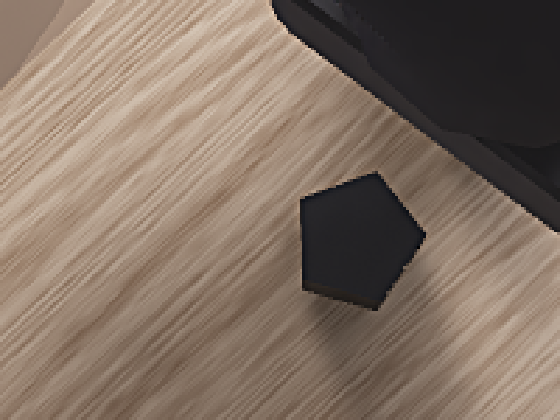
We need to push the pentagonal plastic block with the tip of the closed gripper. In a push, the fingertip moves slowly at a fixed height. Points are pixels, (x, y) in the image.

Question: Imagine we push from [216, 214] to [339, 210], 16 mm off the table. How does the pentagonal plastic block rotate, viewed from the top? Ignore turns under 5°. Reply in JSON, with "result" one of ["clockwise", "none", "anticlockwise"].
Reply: {"result": "clockwise"}

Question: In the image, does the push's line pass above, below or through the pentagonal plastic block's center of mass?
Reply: Above it

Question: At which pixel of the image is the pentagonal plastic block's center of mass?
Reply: [355, 243]

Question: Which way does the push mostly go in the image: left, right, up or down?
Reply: right
